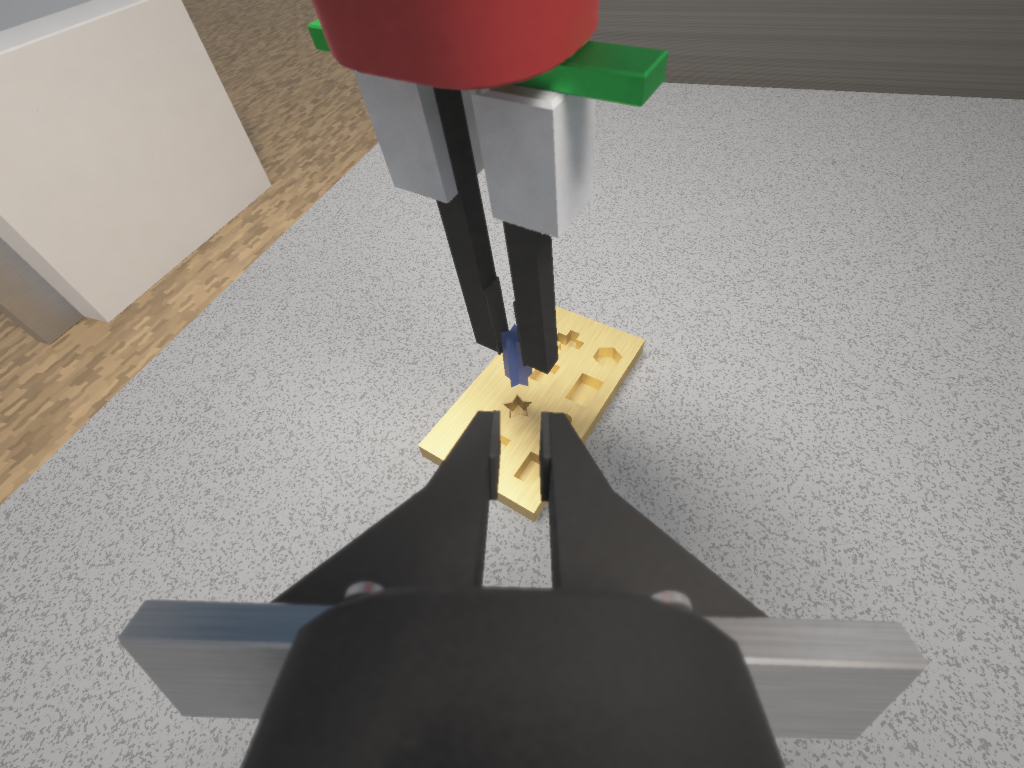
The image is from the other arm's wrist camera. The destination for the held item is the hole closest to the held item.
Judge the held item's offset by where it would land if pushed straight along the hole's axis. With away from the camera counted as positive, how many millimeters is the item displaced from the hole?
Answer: -5 mm

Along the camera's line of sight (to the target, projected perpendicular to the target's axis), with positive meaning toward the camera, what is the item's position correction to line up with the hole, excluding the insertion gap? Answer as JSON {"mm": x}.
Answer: {"mm": -5}

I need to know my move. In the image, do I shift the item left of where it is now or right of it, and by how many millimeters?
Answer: Left of it, 2 mm
